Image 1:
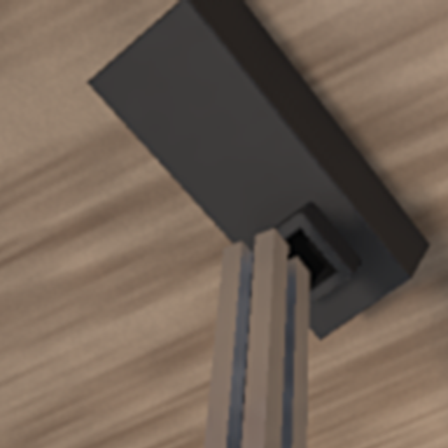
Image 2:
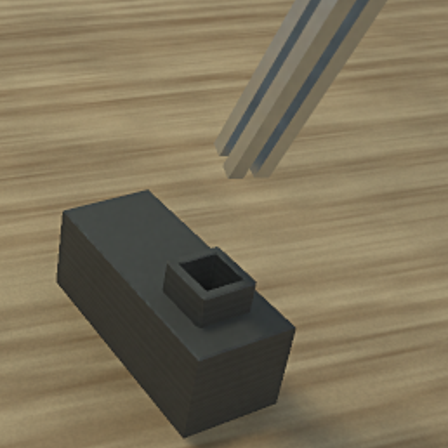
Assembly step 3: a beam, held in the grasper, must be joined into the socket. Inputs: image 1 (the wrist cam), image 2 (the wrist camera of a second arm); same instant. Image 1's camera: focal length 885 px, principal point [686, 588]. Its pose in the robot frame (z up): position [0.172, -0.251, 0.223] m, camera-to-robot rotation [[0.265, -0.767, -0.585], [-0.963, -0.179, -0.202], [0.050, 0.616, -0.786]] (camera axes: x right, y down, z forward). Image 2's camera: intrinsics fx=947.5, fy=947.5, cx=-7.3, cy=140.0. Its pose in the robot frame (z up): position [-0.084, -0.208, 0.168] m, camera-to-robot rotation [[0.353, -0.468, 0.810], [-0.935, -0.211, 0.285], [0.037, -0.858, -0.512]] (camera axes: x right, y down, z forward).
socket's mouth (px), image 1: [300, 263]
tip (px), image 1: [267, 260]
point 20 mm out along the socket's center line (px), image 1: [269, 298]
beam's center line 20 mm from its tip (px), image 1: [263, 335]
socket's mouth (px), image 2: [211, 271]
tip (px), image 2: [241, 160]
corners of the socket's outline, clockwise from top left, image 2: [179, 263], [216, 252], [244, 278], [206, 290]
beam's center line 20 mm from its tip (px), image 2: [277, 101]
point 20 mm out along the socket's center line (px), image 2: [225, 198]
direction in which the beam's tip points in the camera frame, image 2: [-0.17, 0.62, 0.76]
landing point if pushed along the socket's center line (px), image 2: [223, 249]
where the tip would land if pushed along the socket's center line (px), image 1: [307, 220]
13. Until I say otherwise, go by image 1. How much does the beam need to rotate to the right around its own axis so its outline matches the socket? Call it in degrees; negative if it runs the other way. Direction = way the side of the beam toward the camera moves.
-13
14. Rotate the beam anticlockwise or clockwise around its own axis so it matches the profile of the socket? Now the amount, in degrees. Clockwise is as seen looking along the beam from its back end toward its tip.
13° anticlockwise
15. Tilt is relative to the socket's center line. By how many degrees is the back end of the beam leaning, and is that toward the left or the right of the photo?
10°, toward the right.
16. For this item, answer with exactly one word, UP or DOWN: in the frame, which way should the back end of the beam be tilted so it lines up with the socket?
UP
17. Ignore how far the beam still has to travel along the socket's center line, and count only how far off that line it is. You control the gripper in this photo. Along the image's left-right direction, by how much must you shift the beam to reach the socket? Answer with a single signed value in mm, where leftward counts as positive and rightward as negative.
+3.6 mm
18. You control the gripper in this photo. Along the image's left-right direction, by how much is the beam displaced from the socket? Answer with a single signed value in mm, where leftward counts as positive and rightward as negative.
-3.6 mm
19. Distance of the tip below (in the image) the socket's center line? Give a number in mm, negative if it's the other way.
-8.6
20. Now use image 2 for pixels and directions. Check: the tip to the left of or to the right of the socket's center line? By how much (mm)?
1.6 mm right
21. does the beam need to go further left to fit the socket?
yes
